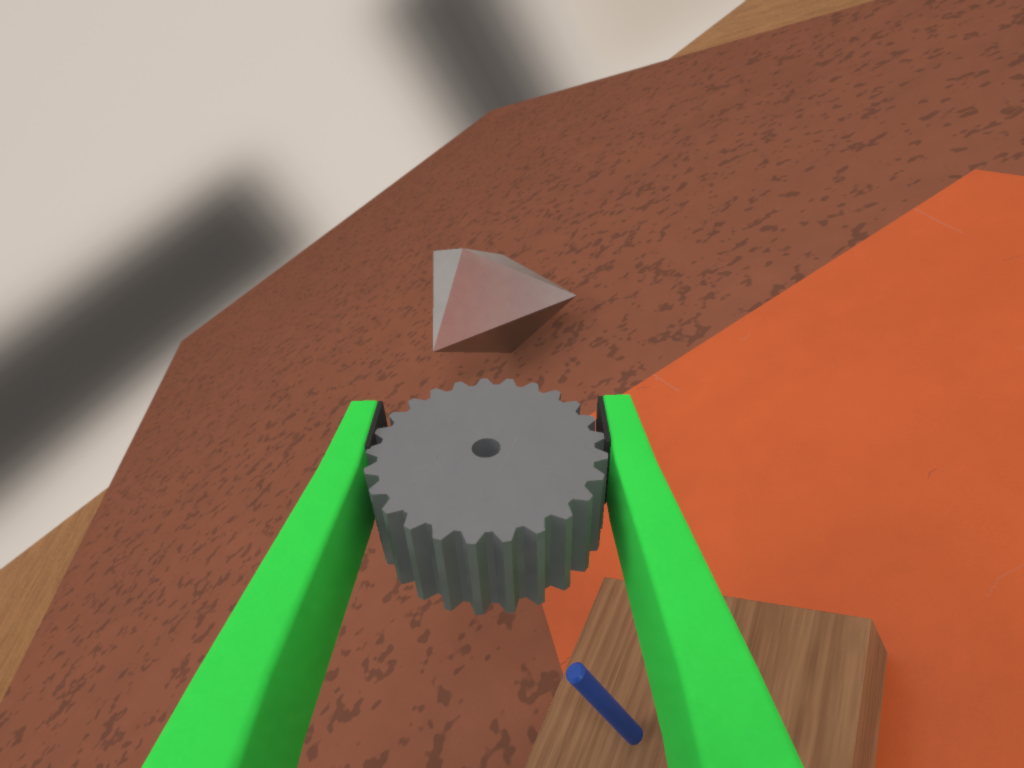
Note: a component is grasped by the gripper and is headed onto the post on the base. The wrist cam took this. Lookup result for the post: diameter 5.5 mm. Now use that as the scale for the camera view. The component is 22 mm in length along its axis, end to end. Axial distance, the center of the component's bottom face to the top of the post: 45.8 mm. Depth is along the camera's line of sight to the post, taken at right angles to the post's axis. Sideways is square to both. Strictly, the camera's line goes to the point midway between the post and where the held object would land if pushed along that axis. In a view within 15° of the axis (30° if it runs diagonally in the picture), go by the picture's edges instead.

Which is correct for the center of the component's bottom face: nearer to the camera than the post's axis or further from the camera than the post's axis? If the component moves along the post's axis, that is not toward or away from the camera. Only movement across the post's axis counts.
further
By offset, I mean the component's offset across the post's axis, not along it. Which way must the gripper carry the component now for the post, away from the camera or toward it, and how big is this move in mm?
Toward the camera, 8.9 mm.
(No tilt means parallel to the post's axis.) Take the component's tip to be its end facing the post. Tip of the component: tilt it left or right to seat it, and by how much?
Right by 23°
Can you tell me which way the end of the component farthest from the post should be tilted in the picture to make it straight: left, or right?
Left
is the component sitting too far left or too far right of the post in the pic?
too far right
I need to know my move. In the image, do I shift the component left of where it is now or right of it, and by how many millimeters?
Left of it, 10.0 mm
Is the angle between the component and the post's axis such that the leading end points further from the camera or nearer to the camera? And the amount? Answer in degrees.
19° further
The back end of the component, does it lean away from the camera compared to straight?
No
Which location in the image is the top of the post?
[574, 670]
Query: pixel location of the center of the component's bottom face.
[491, 517]
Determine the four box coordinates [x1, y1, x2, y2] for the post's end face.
[567, 663, 580, 678]
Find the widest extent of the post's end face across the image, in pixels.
16
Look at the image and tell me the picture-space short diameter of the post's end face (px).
12
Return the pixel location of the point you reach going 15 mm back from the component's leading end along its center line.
[487, 470]
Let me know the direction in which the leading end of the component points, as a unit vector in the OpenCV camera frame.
[0.03, 0.81, 0.58]
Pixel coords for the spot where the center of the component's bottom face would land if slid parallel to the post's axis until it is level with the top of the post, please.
[582, 622]
